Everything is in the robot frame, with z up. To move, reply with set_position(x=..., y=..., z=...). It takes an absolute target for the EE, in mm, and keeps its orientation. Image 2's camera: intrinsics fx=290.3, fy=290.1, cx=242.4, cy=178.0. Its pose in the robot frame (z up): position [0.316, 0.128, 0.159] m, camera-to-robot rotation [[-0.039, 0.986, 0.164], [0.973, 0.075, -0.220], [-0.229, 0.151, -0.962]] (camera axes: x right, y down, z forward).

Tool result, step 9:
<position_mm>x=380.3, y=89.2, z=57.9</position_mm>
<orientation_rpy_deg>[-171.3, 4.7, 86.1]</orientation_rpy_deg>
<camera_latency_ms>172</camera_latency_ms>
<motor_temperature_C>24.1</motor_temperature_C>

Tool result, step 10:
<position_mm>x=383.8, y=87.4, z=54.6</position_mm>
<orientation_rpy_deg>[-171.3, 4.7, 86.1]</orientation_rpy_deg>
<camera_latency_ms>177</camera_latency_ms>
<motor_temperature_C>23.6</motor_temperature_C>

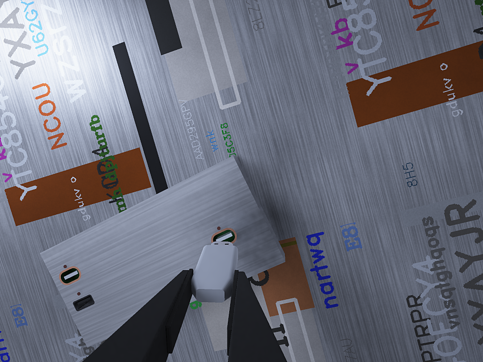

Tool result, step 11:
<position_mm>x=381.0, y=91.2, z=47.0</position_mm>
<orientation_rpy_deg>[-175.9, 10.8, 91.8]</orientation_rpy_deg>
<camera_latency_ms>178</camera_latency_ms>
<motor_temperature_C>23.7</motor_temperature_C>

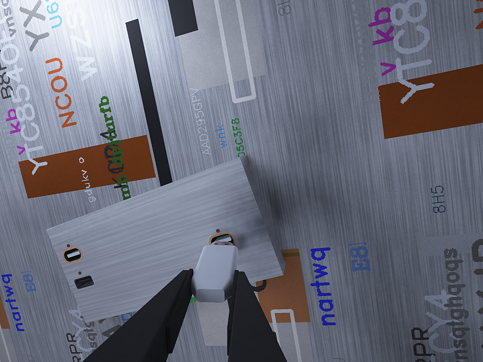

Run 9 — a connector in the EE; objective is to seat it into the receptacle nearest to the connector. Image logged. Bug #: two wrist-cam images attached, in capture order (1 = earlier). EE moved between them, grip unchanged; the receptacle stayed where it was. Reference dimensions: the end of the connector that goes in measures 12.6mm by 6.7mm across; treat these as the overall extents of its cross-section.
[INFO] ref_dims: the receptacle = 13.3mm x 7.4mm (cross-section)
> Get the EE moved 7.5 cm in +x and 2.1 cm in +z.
set_position(x=456.0, y=91.2, z=68.0)

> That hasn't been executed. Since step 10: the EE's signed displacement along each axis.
x=-2.8, y=3.8, z=-7.6

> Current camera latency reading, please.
178 ms
